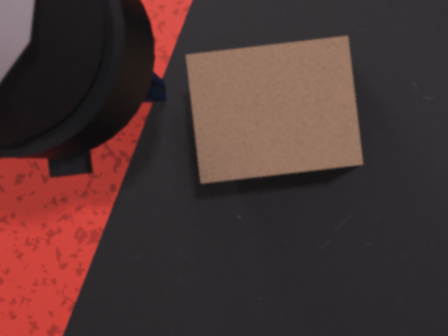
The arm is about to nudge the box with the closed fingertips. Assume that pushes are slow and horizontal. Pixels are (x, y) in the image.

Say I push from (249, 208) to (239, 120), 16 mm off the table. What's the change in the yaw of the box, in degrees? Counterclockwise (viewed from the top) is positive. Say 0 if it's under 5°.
-37
